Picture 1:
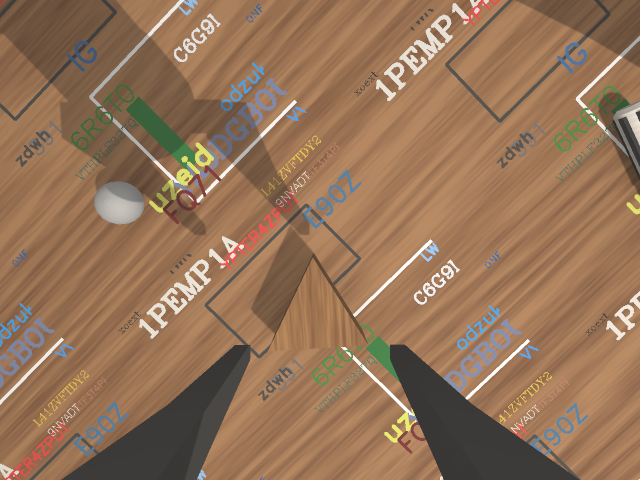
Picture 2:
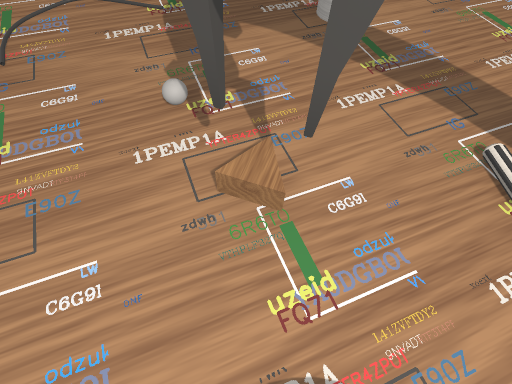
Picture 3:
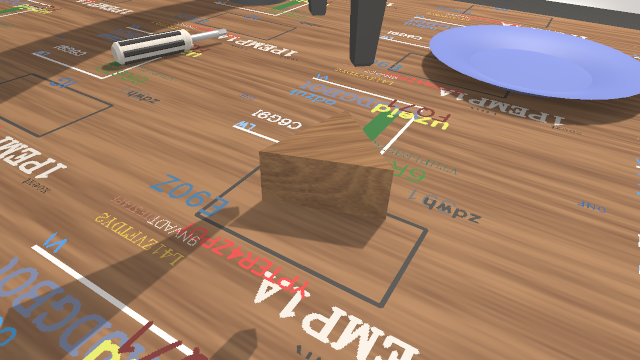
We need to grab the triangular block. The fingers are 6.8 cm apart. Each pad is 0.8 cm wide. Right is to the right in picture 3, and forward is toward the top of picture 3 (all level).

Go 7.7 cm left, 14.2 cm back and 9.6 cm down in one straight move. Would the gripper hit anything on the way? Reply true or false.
true
